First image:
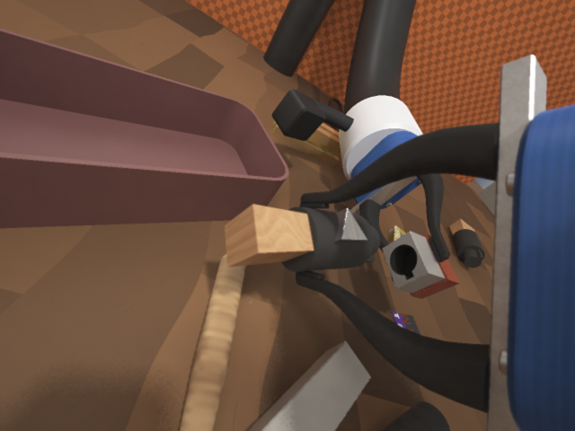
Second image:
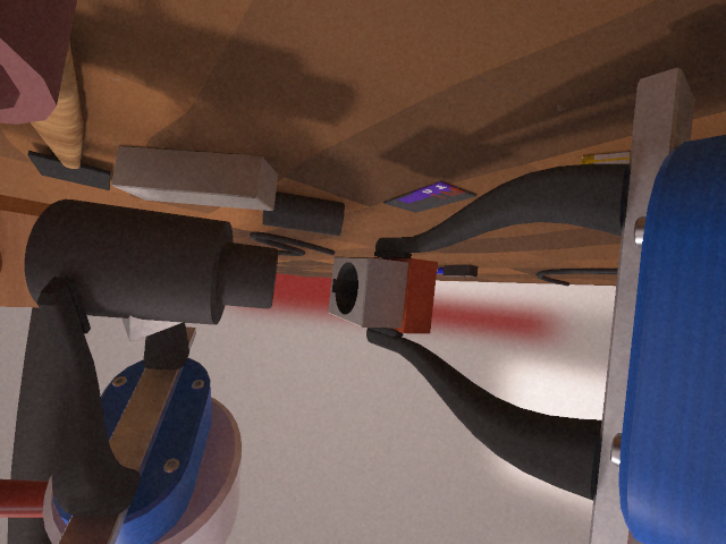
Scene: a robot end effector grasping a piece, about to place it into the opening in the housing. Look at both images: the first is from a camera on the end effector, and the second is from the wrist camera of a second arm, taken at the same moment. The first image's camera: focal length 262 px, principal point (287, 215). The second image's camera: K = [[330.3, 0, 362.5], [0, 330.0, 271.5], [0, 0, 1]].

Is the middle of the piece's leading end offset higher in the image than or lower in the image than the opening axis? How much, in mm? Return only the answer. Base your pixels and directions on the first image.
3.4 mm higher
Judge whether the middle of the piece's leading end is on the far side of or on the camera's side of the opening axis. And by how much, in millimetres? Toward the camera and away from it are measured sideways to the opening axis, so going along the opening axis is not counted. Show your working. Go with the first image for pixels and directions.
The first image: tip at (366, 240), opening at (402, 259)
The second image: tip at (275, 278), opening at (346, 288)
Let g be the gap along the axis, d the offset away from the first image's camera, and s the offset downward in the first image
s ≈ -3.4 mm
In the first image it looks 20.4 mm out along the axis: 0.61 g + 0.79 d + 0.01 s = 20.4
In the second image it looks 21.0 mm out along the axis: 0.9 g - 0.32 d + 0.29 s = 21.0
Solving: g = 26.4 mm, d = 5.5 mm
Answer: 5.5 mm to the far side
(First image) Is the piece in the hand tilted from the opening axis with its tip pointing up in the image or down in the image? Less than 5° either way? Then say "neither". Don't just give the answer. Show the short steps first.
Tip at (366, 240)
50 mm back along its center line: (297, 239)
If it were straight, that would be at (293, 214)
The difference has a component of 21.0 px down in the image
At about 2.16 px/mm, that's 21.0 / 2.16 = 9.7 mm
Its back end leans asin(9.7 / 50) = 11° that way, so its tip points up in the image
Answer: Up
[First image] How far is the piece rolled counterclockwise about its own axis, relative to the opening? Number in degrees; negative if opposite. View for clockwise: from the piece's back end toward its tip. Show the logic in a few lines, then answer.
Across its tip, its midline runs from (362, 224) to (371, 258)
Matched to the opening, that would run from (359, 226) to (374, 256)
So it's rolled about 14° clockwise
Answer: -14
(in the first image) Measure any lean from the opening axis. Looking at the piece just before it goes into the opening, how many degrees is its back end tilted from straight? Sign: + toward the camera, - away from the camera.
+10°
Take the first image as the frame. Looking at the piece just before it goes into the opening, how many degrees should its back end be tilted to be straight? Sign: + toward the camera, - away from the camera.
-10°
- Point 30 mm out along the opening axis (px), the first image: (367, 247)
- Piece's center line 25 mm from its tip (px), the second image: (182, 268)
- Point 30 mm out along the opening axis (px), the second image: (257, 281)
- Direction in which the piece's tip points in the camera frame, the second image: [0.97, 0.12, 0.23]
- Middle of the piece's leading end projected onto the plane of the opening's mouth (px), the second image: (354, 285)
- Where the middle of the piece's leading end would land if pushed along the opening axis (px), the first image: (397, 251)
